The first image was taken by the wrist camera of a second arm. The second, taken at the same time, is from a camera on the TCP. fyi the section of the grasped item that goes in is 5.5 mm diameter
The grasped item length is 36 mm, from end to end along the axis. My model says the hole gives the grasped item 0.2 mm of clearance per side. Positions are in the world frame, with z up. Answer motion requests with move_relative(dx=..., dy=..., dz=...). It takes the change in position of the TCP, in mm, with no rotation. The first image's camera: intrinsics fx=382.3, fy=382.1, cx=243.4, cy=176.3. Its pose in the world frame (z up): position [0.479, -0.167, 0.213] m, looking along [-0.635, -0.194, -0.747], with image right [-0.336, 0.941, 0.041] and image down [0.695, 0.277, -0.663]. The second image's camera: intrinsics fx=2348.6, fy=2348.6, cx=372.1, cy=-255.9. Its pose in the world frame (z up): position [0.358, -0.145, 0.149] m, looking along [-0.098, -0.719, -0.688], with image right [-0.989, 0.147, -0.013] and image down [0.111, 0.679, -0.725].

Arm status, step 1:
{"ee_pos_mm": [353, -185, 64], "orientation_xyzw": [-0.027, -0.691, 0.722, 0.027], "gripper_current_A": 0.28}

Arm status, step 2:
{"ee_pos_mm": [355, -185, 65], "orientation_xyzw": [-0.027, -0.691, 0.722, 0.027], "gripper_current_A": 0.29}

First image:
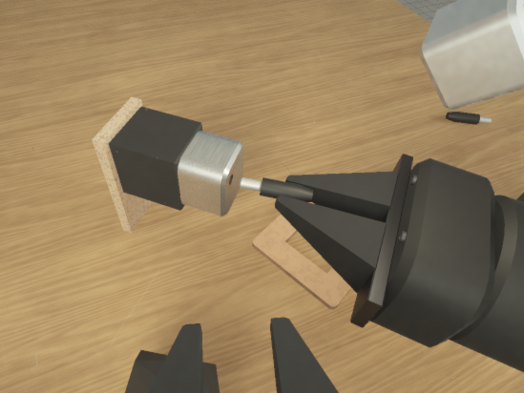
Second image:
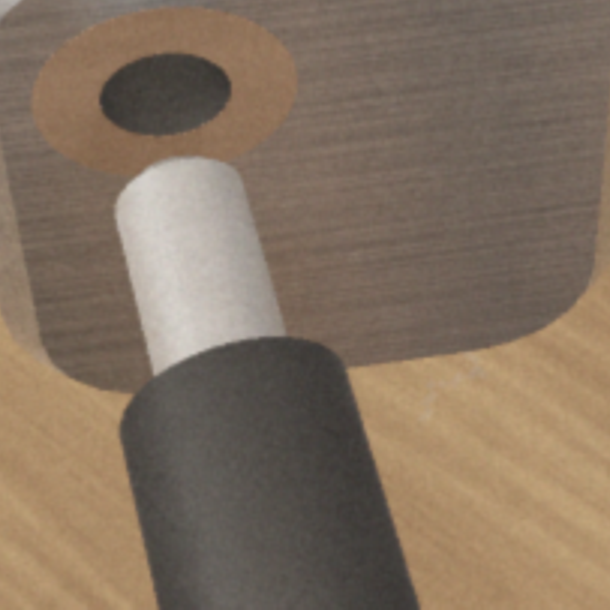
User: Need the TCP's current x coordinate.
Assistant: 355 mm
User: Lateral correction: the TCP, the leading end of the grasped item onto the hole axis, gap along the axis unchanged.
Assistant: move_relative(dx=0, dy=0, dz=0)
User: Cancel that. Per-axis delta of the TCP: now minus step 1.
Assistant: [2, 0, 1]
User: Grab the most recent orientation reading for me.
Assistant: [-0.027, -0.691, 0.722, 0.027]
